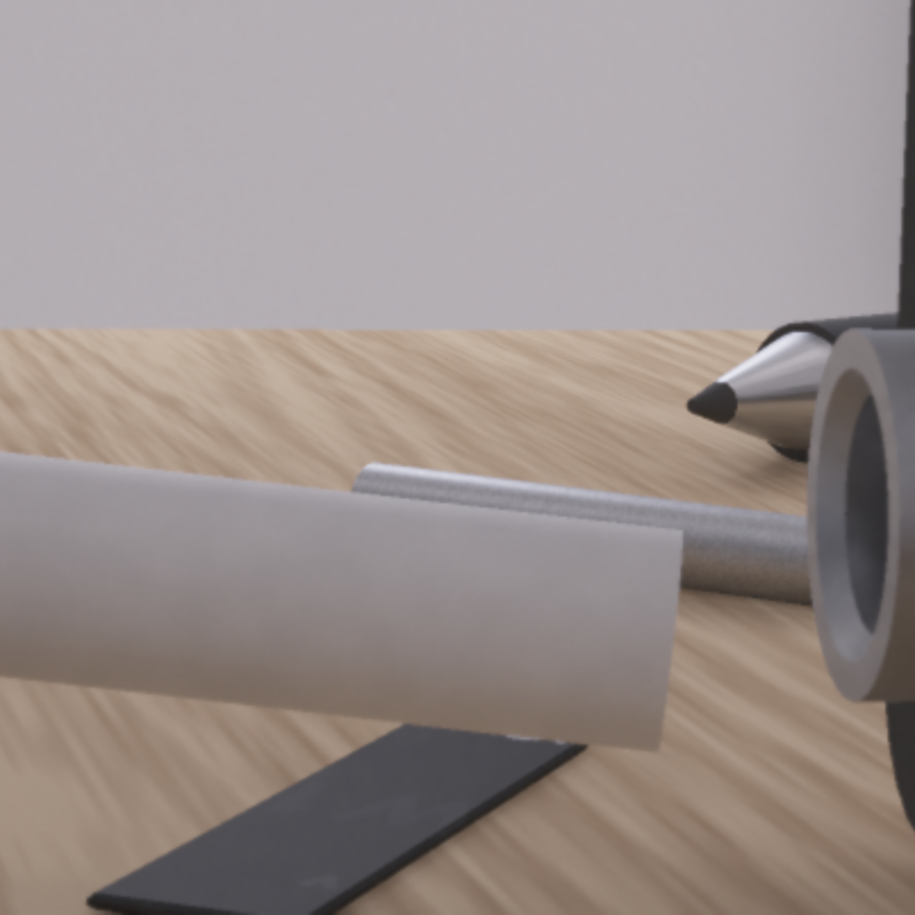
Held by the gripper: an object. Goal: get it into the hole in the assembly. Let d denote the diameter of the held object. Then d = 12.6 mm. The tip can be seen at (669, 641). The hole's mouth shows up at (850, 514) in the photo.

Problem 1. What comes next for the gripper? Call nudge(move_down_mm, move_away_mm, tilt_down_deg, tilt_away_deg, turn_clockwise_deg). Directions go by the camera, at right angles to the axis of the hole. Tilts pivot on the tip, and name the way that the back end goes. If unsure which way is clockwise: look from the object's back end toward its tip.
nudge(-7.2, -1.5, 6, -10, 0)
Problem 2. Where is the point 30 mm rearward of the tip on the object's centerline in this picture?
(149, 580)
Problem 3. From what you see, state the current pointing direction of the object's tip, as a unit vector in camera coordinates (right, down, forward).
[0.99, 0.12, 0.00]
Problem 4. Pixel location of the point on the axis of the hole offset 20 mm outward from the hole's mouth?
(508, 511)
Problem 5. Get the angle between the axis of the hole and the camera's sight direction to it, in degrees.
75.5 degrees
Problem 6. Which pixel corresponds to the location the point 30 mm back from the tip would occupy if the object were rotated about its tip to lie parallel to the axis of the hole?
(141, 641)
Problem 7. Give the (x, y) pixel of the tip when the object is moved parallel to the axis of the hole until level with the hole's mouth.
(844, 640)
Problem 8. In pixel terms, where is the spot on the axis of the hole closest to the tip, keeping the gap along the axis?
(675, 512)
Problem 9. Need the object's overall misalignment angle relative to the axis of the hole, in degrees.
11.6 degrees
